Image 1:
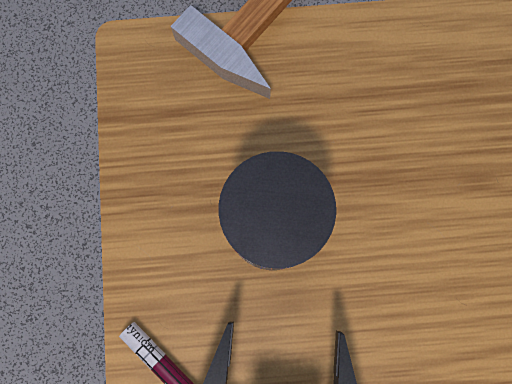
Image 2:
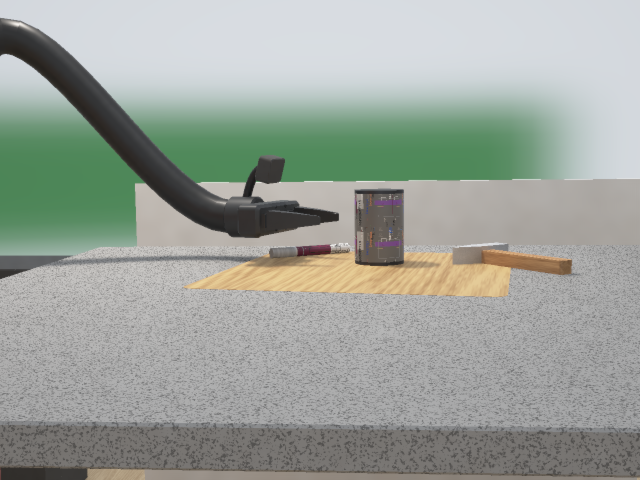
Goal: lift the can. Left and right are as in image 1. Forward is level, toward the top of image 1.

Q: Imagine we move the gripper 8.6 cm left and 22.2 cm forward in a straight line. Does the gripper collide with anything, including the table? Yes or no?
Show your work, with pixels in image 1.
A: Path of the gripper's tip: [285, 326] to [168, 24]
Height above the table: 6.6 cm to 6.6 cm
After 5.4 cm, a finger hits the can at [308, 257].
Answer: Yes
